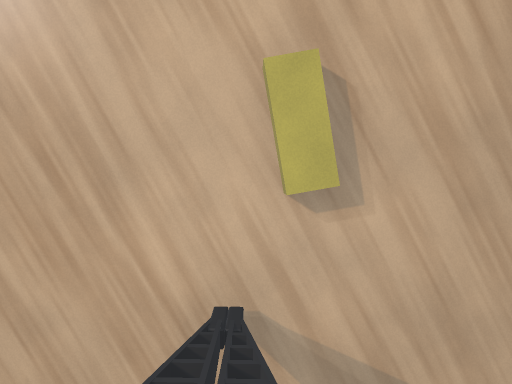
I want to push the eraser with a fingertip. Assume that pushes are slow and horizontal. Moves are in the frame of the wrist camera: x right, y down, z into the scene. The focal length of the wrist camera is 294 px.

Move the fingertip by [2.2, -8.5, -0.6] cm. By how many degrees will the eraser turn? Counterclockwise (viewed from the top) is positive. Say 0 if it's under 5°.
0

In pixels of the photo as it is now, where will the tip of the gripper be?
[277, 121]

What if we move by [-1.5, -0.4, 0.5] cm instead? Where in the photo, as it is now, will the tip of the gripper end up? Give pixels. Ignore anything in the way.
[197, 301]
